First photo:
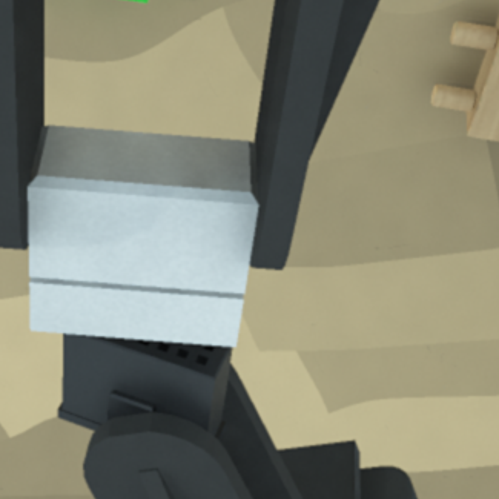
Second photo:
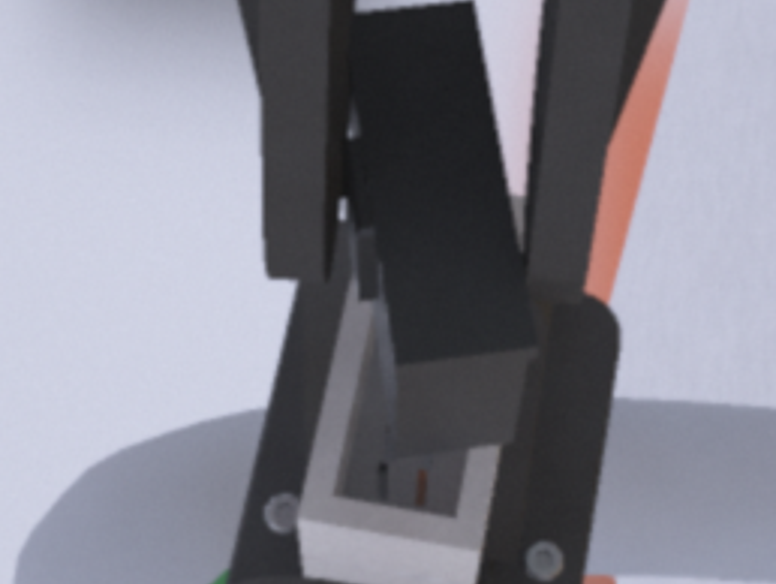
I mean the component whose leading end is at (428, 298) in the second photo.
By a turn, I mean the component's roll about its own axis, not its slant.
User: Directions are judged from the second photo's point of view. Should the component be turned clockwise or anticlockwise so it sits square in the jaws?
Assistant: Clockwise
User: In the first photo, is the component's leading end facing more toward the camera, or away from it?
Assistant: Toward
